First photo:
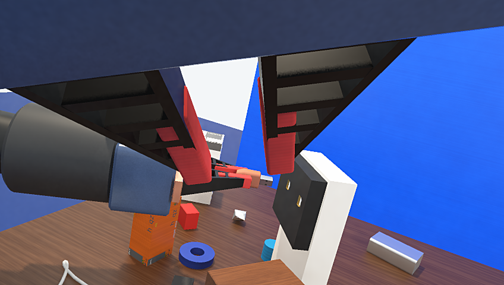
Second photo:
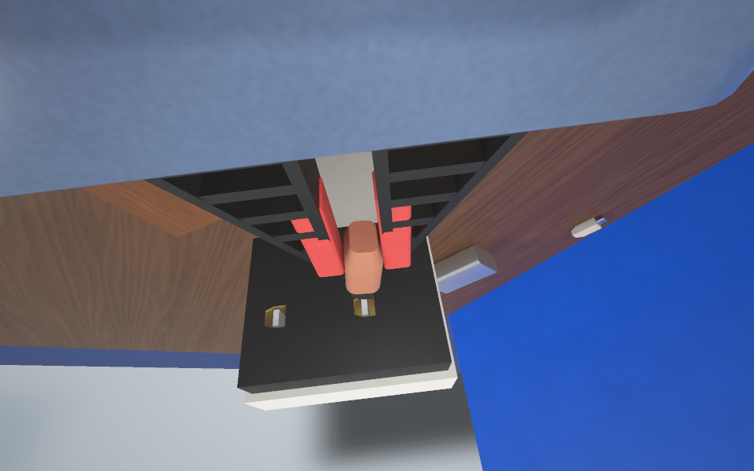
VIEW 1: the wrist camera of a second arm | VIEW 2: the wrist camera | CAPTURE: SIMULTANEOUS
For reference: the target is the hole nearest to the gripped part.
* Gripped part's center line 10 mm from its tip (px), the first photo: (261, 180)
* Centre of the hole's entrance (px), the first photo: (288, 185)
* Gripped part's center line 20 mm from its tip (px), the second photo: (362, 260)
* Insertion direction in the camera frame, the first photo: [0.96, 0.16, 0.22]

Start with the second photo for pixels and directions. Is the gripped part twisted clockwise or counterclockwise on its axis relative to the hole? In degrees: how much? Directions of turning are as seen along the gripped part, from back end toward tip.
0 deg
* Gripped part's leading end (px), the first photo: (271, 182)
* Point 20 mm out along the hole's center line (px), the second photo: (357, 284)
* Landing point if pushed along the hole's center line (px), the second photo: (366, 305)

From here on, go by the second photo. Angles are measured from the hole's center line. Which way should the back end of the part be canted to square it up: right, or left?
It should be canted left.

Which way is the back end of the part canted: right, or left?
It's canted right.
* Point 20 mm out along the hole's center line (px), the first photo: (267, 182)
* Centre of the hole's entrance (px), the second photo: (364, 305)
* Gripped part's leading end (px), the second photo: (361, 289)
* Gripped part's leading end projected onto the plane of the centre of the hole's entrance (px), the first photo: (288, 184)

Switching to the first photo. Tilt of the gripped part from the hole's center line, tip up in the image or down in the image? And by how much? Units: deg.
3 deg down

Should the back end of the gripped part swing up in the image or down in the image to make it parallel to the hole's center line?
Down
